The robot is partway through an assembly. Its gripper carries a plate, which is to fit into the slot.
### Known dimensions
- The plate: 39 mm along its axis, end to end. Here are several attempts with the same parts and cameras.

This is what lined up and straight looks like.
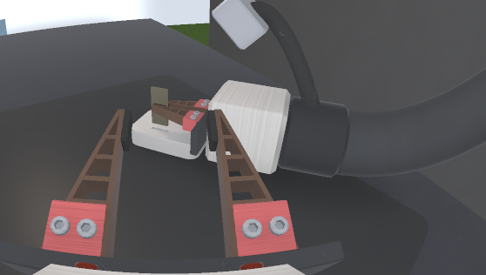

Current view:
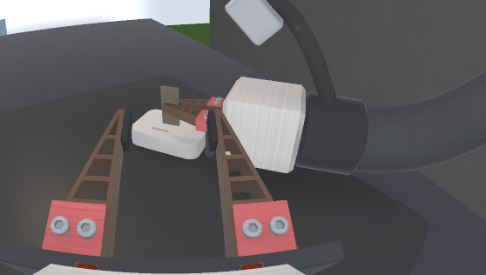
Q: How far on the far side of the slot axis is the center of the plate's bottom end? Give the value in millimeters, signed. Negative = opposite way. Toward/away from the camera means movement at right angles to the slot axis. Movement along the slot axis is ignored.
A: -8.8
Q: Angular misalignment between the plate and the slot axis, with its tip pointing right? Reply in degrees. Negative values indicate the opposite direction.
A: 1.9
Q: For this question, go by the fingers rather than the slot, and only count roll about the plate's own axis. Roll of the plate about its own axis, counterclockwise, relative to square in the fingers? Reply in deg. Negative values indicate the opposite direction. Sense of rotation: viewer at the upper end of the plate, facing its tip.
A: 2.8
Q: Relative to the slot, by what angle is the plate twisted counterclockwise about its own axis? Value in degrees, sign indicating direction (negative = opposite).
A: 2.8
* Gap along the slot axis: 10.9 mm

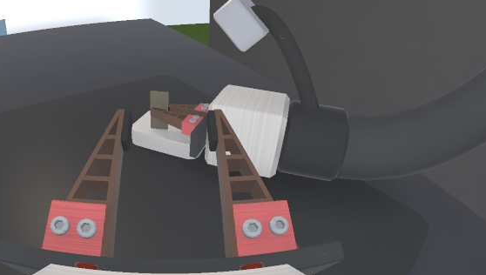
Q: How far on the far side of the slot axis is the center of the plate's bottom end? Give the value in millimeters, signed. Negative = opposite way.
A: -2.3
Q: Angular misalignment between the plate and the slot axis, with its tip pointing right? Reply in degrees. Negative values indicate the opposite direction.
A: -1.2
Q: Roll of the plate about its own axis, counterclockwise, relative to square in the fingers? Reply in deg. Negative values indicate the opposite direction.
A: 15.4
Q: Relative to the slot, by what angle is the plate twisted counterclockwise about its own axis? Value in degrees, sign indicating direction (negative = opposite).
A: 15.4
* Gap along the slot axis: 2.6 mm
